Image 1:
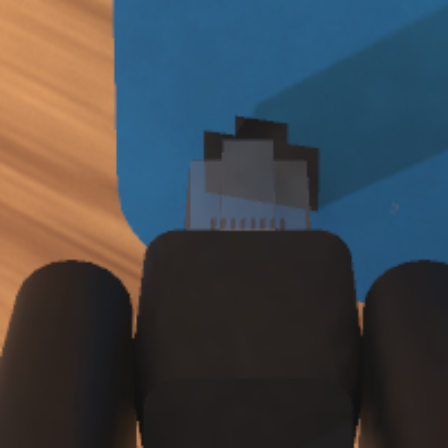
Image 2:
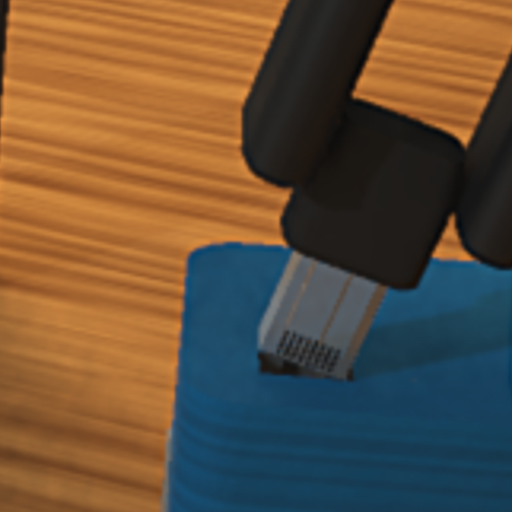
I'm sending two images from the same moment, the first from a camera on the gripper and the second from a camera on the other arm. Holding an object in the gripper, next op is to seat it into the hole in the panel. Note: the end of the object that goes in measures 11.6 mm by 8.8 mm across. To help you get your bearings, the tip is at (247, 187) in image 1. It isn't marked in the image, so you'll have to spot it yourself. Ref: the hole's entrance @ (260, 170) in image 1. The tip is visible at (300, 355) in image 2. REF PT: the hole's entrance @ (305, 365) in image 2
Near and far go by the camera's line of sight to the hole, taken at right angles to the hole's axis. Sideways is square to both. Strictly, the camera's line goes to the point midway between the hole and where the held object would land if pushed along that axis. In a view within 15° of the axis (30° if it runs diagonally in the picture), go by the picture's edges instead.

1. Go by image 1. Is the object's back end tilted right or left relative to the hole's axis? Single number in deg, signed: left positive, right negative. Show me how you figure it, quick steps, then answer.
Tip at (247, 187)
30 mm back along its center line: (247, 405)
If it were straight, that would be at (138, 382)
The difference has a component of 106.8 px right
At about 12.88 px/mm, that's 106.8 / 12.88 = 8.3 mm
Its back end leans asin(8.3 / 30) = 16° that way, so its tip points left
Answer: -16
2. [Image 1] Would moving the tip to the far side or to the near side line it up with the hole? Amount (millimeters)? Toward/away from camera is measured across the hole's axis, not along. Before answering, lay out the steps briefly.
Image 1: tip at (247, 187), hole at (260, 170)
Image 2: tip at (300, 355), hole at (305, 365)
Let g be the gap along the axis, d the offset away from image 1's camera, and s the offset to the right in image 1
s ≈ -0.3 mm
In image 1 it looks 2.0 mm out along the axis: 0.56 g + 0.83 d = 2.0
In image 2 it looks 1.3 mm out along the axis: 0.92 g - 0.37 d - 0.14 s = 1.3
Solving: g = 1.8 mm, d = 1.2 mm
Answer: near side, 1.2 mm
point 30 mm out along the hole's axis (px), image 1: (156, 359)
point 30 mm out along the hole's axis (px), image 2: (330, 144)
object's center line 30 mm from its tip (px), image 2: (395, 150)
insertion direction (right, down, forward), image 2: [-0.08, 0.91, 0.40]
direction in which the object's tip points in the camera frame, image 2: [-0.36, 0.84, 0.41]
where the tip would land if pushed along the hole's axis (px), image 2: (299, 368)
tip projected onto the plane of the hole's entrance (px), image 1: (253, 177)
